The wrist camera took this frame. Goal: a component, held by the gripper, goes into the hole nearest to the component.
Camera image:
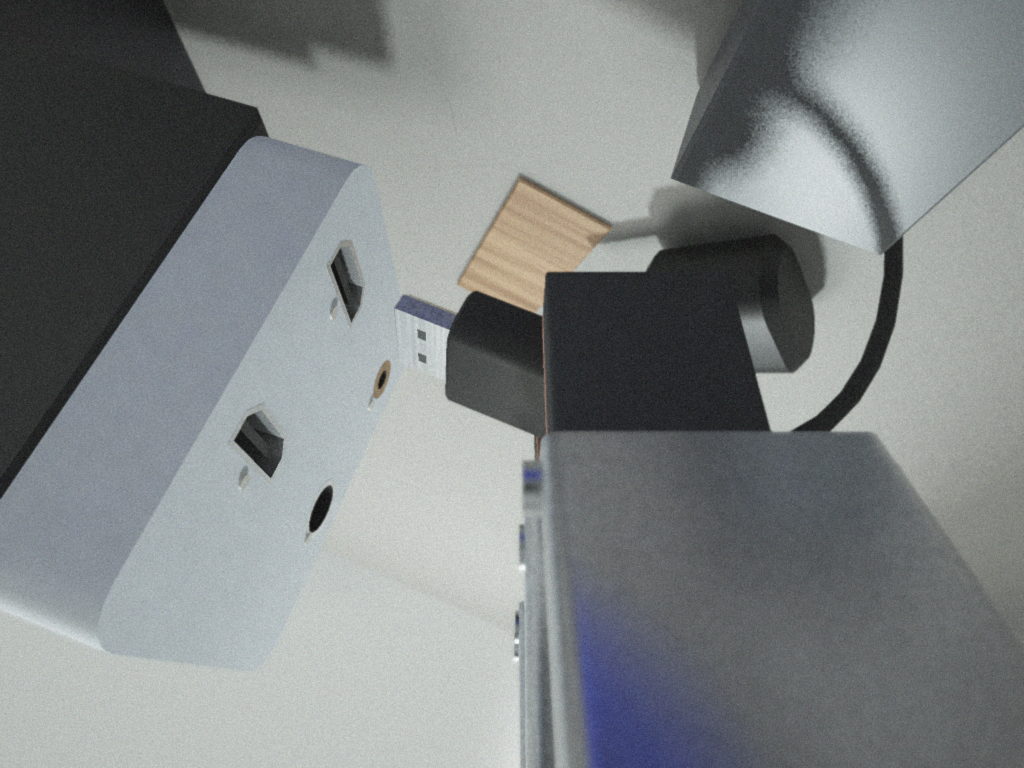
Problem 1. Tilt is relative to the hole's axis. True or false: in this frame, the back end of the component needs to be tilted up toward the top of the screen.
True
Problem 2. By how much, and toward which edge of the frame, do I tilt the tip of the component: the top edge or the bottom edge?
4° toward the bottom edge
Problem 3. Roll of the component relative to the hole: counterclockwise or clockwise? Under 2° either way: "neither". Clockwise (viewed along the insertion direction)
Clockwise
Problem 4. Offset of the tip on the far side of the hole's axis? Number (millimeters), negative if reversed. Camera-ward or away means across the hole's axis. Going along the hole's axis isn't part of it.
+3.3
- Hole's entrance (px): (348, 281)
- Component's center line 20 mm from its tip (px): (527, 374)
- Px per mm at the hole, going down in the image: 7.0
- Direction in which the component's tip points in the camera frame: [-0.92, -0.37, 0.11]
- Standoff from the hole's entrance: 8.5 mm
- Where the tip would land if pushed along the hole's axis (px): (349, 308)
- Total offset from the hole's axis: 4.9 mm
